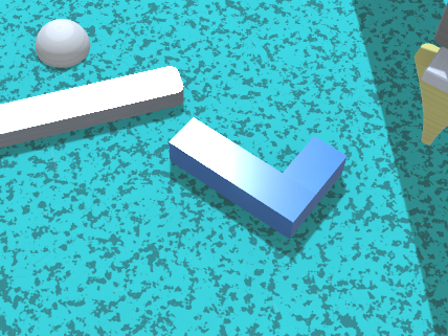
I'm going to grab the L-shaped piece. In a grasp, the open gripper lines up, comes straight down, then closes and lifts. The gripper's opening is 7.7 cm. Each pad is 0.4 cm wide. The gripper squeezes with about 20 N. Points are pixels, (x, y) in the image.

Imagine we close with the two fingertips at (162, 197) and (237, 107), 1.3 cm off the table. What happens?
It's held firmly, and lifts cleanly.
